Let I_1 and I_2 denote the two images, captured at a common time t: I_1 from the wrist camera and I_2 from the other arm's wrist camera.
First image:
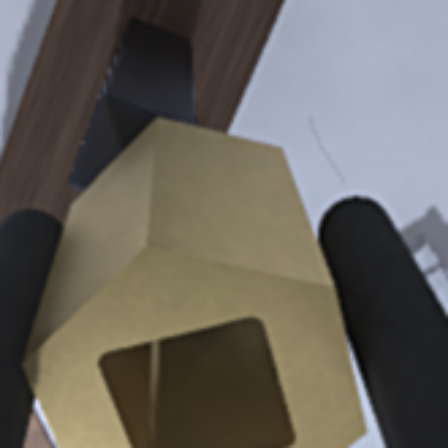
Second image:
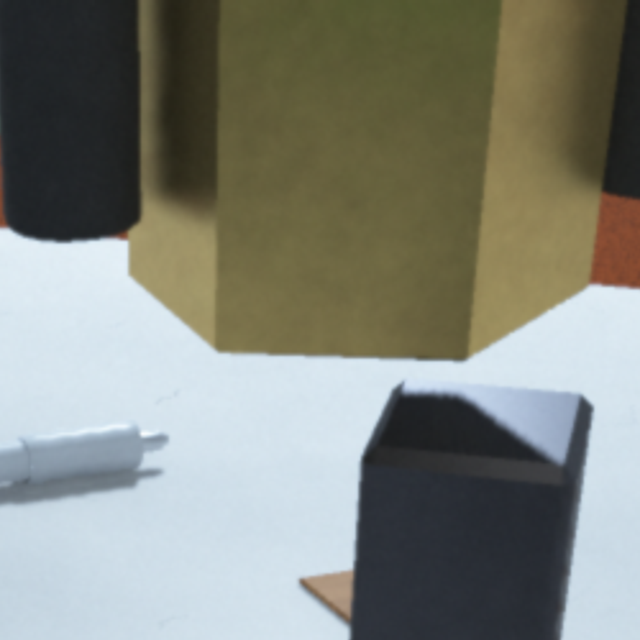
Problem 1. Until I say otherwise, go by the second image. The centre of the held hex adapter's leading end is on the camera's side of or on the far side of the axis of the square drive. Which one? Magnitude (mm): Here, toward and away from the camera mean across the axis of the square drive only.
far side, 4.3 mm
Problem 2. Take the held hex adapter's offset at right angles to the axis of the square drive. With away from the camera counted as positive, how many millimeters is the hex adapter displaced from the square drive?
4.3 mm
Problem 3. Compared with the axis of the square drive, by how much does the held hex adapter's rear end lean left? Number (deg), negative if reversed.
0.0
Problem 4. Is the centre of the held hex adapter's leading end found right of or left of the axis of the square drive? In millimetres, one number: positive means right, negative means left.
-8.5
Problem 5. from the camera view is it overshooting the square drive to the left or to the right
to the left
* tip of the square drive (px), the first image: (132,160)
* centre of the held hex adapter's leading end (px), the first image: (192,231)
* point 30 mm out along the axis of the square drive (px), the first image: (114,270)
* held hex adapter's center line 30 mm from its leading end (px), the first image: (198,373)
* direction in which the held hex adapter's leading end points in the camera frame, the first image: [-0.02, -0.31, 0.95]
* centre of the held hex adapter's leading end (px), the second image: (351,285)
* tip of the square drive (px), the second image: (480,418)
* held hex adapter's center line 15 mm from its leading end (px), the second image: (366,35)
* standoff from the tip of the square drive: 6.7 mm
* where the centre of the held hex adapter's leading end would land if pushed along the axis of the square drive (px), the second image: (346,386)
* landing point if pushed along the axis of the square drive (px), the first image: (192,209)
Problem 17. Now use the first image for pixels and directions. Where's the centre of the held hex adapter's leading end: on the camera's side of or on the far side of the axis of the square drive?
far side
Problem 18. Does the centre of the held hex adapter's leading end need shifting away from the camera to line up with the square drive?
no
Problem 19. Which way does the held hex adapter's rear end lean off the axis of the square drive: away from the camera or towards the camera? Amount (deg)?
0.0°
